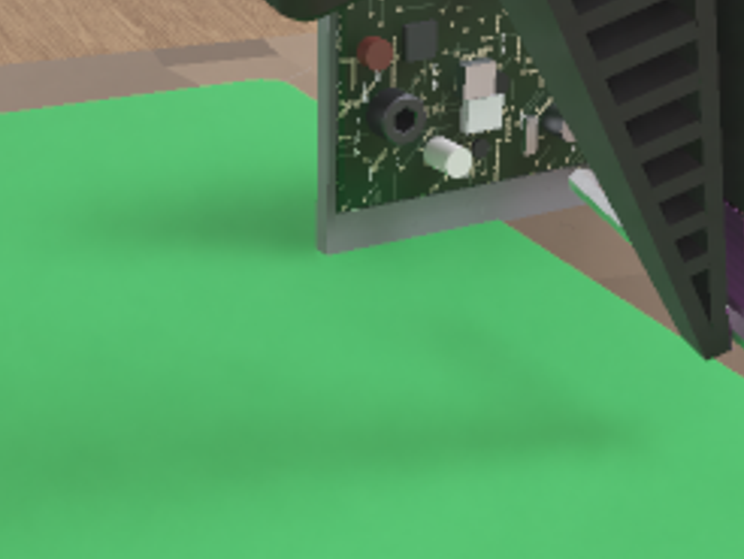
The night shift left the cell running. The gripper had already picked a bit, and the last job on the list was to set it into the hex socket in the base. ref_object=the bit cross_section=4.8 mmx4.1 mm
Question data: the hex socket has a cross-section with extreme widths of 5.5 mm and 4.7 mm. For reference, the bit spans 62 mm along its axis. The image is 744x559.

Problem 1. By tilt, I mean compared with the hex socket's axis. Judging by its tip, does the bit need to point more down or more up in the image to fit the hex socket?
down

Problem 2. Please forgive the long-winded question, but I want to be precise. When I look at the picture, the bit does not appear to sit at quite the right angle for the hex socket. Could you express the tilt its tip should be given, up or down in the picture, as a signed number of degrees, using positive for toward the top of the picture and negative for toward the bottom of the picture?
-11.2°

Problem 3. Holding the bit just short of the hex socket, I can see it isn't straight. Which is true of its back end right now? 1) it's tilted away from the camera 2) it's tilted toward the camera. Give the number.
2

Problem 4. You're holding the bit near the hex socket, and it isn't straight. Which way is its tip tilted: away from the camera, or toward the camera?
away

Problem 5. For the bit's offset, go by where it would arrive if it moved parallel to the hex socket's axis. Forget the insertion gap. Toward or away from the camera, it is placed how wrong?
Too far away from the camera

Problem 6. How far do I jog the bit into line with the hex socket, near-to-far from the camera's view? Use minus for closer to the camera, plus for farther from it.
-8.6 mm

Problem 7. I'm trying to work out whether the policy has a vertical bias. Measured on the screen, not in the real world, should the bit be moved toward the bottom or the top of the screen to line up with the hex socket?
Bottom
